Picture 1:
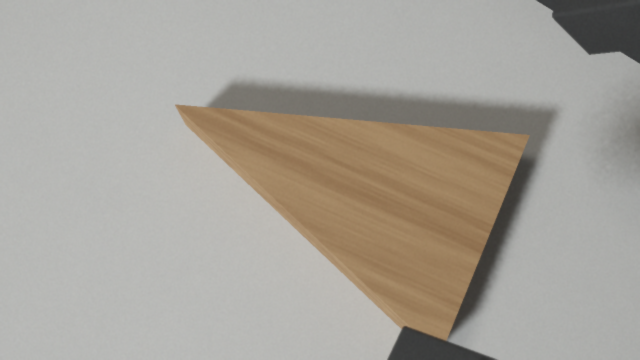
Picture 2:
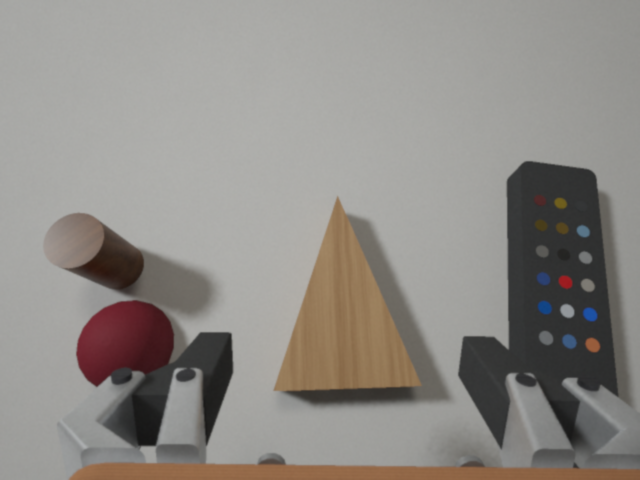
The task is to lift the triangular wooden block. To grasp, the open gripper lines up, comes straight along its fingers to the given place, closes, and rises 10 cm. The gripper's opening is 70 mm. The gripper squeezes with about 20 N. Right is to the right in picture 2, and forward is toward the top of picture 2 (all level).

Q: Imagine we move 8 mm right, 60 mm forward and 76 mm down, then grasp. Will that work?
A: No.

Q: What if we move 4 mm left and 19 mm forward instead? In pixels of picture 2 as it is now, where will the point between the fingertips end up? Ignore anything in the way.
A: (334, 293)

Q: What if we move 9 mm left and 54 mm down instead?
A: (316, 361)

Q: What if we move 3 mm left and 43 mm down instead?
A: (331, 360)

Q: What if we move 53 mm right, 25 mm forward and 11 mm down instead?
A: (490, 284)
